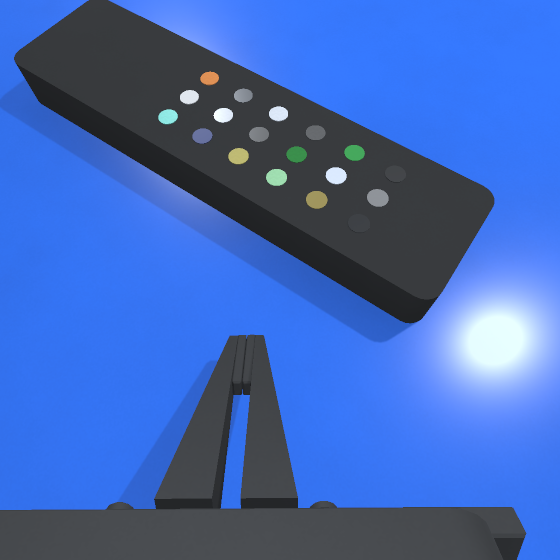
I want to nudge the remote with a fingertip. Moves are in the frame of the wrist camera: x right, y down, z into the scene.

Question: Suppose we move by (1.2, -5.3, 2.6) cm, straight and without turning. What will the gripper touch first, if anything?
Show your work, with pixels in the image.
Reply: Path of the gripper's tip: (247, 340) to (285, 182)
Height above the table: 1.1 cm to 1.1 cm
After 3.7 cm, a finger hits the remote at (285, 232).
Answer: The remote

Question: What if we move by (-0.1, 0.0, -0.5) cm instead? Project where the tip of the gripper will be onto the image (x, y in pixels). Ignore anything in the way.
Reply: (242, 342)

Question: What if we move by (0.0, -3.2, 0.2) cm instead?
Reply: (247, 233)
